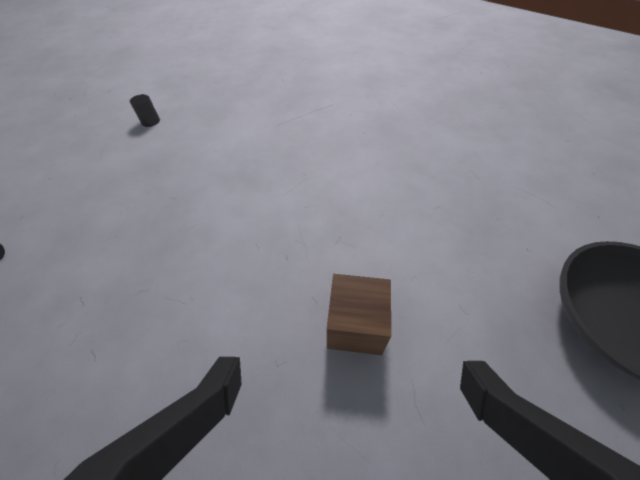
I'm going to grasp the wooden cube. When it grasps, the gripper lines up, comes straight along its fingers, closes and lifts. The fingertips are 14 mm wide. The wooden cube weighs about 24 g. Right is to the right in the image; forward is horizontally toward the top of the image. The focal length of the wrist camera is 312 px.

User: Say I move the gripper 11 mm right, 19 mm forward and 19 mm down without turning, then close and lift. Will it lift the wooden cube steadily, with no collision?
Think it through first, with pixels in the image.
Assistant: Open fingertips: (275, 341) and (459, 344)
Their height above the table: 34 mm
Way in: clear.
Between the pads: nothing. They close 3 mm short of it.
Answer: No

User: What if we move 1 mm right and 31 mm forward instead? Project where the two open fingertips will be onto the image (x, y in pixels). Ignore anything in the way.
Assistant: (251, 303) and (445, 306)

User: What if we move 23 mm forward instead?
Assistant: (248, 320) and (448, 322)

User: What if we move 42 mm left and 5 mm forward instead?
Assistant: (148, 359) and (361, 363)

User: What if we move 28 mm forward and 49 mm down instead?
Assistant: (265, 342) and (420, 344)
